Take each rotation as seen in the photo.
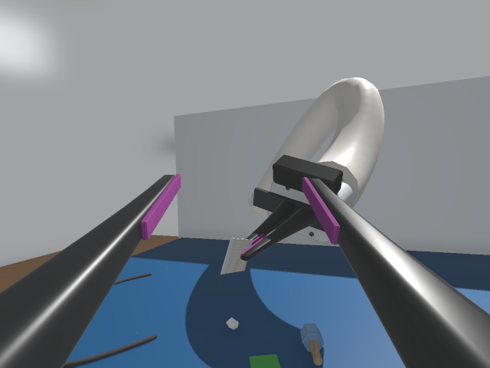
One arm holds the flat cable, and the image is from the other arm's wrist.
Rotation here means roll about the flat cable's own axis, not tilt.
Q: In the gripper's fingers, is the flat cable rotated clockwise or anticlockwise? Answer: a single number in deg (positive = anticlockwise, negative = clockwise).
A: 5
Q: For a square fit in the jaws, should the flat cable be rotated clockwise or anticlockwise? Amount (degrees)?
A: clockwise, 5°
